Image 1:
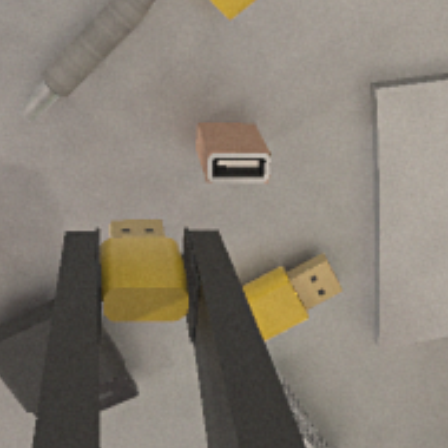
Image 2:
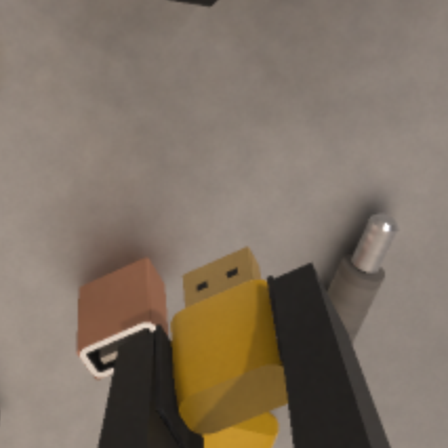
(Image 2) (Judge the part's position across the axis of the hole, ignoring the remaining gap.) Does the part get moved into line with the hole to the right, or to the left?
left
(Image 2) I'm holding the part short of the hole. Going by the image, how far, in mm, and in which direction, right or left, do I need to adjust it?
18 mm, left
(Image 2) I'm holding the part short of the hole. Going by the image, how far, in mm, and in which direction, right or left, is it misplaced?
18 mm, right
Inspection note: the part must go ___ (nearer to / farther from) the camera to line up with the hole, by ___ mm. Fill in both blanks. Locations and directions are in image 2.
Farther from, 21 mm
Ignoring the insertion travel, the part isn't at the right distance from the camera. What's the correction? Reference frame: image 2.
Move it farther from the camera.
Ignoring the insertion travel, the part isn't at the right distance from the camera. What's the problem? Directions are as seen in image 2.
It's too close to the camera.
